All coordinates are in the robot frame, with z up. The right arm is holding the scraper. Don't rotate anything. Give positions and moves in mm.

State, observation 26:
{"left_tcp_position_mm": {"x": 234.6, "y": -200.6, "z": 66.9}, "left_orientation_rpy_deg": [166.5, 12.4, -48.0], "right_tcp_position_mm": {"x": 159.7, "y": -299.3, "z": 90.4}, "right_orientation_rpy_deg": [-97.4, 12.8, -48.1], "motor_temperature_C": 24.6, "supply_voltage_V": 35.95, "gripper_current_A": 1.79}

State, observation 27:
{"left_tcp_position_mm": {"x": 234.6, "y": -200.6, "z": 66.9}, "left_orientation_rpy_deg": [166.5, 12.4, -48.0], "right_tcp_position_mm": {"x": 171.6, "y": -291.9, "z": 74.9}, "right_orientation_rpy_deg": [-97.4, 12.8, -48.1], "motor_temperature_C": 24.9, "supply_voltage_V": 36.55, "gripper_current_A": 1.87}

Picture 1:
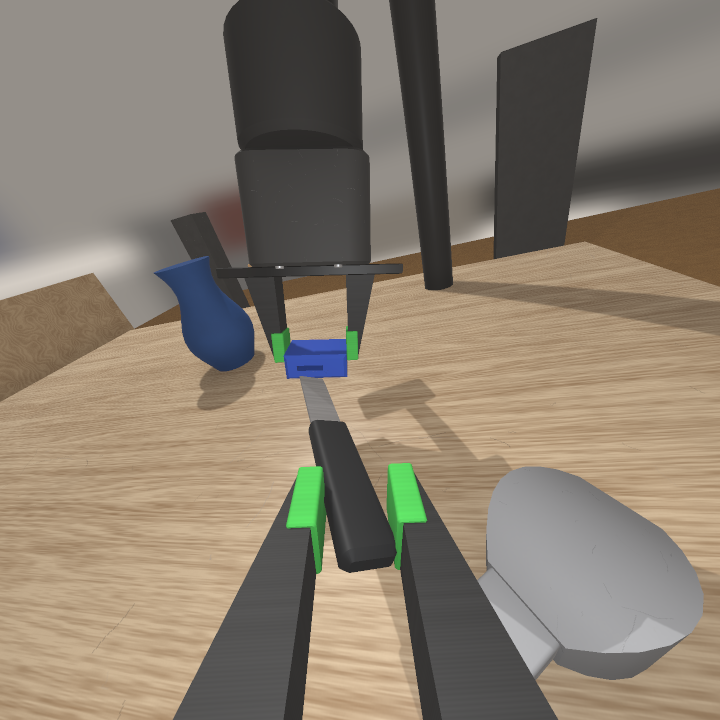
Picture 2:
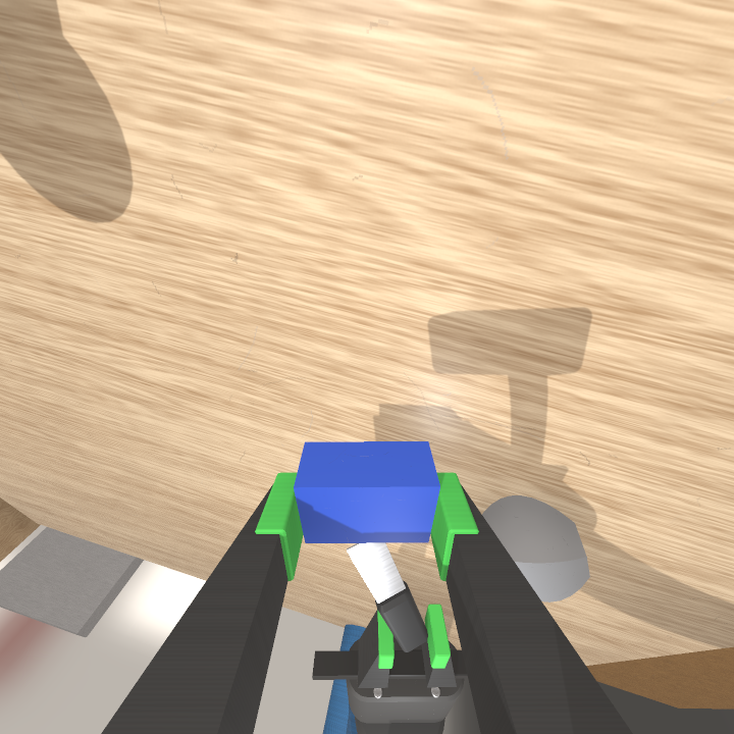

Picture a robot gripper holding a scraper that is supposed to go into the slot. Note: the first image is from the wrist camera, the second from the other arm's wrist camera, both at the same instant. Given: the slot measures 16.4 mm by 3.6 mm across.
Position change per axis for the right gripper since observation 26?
{"x": 11.9, "y": 7.4, "z": -15.5}
